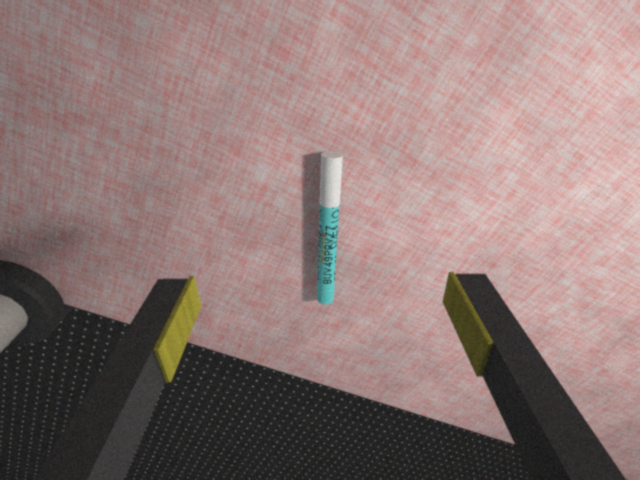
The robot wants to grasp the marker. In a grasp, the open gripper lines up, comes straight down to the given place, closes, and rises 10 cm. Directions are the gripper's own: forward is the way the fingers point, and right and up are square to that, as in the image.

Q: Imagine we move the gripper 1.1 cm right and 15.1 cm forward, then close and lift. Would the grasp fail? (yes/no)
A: no

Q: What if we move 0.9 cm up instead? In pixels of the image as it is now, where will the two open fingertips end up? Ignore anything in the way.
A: (193, 272) and (449, 268)

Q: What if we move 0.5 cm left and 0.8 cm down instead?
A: (190, 305) and (430, 301)
